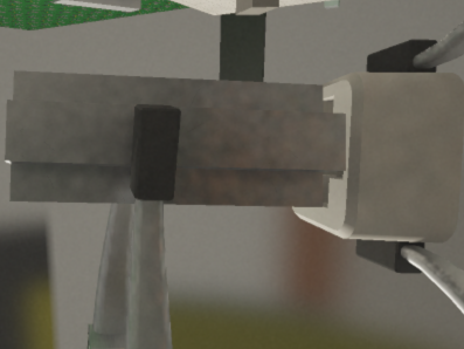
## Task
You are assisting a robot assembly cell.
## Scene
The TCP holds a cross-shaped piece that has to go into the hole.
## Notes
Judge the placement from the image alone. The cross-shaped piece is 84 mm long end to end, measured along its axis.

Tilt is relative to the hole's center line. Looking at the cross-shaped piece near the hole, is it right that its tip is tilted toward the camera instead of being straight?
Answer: No

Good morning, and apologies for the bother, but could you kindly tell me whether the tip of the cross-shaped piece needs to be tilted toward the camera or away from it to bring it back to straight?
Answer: Toward

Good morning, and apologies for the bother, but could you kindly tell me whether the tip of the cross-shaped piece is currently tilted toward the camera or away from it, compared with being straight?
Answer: Away

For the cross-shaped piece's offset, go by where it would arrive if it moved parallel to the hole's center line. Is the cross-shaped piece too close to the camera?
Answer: Yes.

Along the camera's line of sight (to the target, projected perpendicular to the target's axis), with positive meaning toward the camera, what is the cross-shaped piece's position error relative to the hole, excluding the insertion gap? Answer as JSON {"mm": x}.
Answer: {"mm": 19.8}

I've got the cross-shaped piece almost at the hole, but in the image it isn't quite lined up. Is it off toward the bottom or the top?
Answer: top

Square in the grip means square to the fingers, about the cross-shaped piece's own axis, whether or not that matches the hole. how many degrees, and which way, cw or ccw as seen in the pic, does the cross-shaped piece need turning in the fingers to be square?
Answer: 16.1° cw

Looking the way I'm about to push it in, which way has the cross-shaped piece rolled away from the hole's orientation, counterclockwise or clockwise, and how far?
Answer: Counterclockwise, 5.4°.
